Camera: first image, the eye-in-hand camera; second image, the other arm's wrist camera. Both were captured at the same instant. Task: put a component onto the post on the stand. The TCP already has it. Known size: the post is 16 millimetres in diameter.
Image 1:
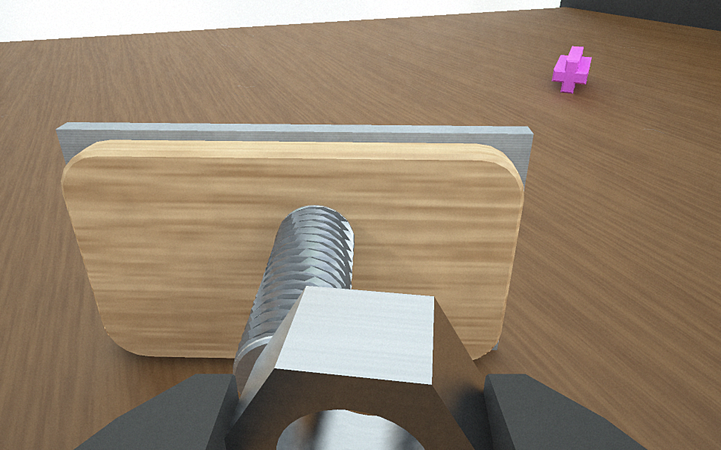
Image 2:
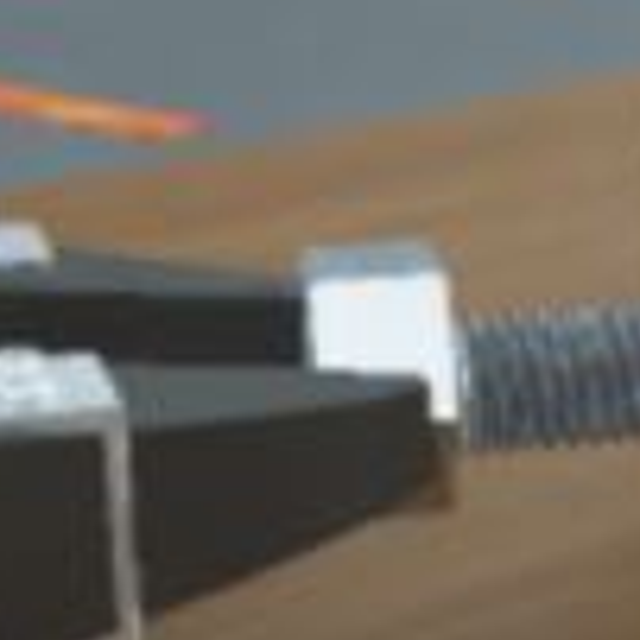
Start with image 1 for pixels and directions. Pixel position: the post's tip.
x=287, y=381
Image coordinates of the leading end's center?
x=368, y=370
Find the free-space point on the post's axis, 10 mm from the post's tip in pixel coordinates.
x=274, y=443
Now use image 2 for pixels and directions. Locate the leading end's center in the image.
x=441, y=374
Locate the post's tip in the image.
x=448, y=390
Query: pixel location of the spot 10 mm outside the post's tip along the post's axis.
x=359, y=400
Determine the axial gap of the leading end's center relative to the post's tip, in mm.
3 mm
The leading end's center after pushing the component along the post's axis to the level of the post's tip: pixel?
x=470, y=371
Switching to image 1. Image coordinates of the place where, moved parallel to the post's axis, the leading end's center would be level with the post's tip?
x=369, y=353
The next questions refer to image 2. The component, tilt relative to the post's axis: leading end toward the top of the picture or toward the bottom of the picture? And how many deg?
Down, 1.6°
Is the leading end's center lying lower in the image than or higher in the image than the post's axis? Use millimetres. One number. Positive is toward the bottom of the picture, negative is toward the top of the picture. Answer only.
-2
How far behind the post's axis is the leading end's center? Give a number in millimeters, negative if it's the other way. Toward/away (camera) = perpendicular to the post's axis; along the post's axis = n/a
-12
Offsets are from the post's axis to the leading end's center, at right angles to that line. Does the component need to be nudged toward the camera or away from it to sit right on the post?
Away from it
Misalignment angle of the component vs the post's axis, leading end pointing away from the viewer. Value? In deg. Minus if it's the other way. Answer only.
-6.1
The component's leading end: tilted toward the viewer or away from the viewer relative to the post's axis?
Toward
